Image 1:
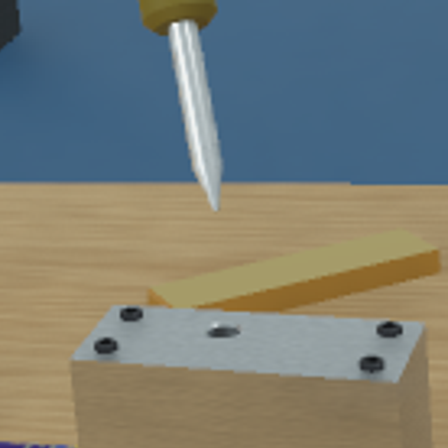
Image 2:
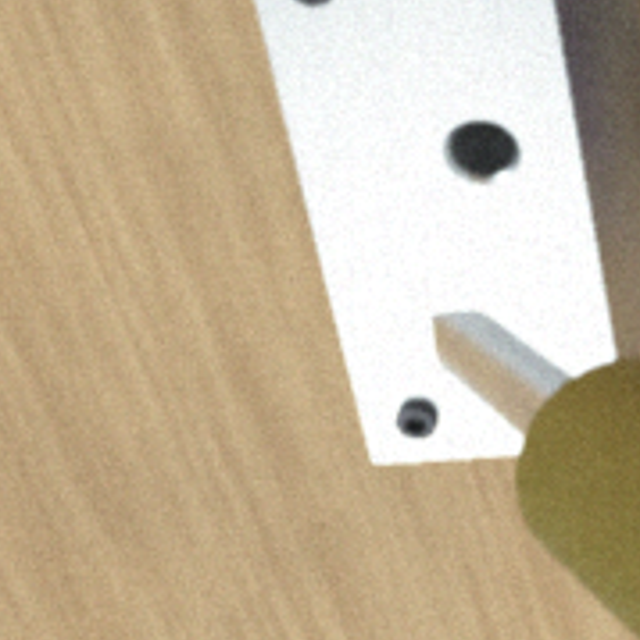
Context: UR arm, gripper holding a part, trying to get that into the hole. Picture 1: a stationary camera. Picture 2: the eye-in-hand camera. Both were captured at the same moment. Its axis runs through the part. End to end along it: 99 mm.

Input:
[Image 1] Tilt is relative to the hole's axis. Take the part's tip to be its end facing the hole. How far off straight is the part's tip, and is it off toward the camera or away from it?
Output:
34°, toward the camera
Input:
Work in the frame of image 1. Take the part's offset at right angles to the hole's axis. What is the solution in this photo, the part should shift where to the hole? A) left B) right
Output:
A
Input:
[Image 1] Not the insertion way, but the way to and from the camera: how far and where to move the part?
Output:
0.7 mm farther from the camera
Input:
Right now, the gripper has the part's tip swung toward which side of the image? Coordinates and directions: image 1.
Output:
Right
